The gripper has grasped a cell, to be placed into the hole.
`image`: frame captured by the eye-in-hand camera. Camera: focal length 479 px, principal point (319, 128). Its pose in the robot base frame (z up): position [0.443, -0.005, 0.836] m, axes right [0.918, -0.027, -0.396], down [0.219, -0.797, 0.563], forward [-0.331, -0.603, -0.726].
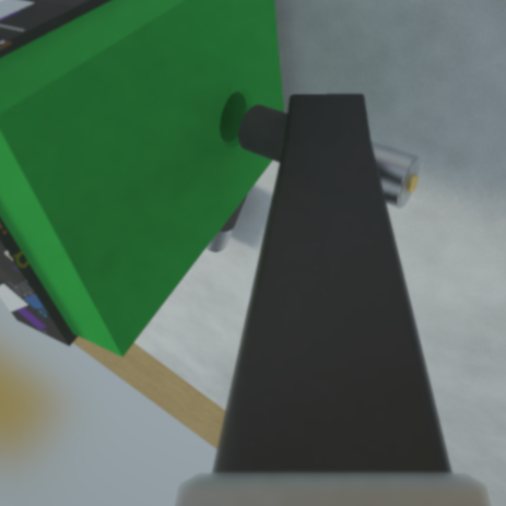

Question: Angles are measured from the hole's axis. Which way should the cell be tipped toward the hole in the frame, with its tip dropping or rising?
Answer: dropping

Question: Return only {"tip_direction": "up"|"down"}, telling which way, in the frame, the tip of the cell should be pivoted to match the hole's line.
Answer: {"tip_direction": "down"}

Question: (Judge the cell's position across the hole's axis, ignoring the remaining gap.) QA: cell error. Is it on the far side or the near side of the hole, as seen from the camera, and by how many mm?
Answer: Near side, 3.4 mm

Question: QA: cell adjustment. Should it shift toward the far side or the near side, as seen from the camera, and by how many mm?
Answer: Far side, 3.4 mm

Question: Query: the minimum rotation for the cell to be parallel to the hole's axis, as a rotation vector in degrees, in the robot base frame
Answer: [0, 7, 0]

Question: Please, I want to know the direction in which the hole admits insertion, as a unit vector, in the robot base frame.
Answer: [-1.00, 0.00, 0.00]

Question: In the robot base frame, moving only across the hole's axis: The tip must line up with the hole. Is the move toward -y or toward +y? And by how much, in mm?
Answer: 1.2 mm -y

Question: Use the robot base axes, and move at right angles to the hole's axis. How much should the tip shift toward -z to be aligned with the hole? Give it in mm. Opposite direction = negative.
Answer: 3.5

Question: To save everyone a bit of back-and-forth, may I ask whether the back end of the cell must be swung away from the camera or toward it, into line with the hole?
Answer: Away

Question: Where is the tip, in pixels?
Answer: (252, 126)

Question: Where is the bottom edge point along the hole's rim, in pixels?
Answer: (230, 143)

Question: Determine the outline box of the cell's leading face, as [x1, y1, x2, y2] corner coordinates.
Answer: [237, 104, 266, 149]

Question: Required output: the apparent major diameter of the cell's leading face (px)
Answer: 48

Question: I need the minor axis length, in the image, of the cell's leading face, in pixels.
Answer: 26

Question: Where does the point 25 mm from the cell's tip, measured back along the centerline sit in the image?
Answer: (325, 152)

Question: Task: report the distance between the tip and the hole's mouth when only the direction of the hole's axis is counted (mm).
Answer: 7.6

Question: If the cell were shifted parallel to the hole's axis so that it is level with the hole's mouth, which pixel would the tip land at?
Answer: (230, 121)
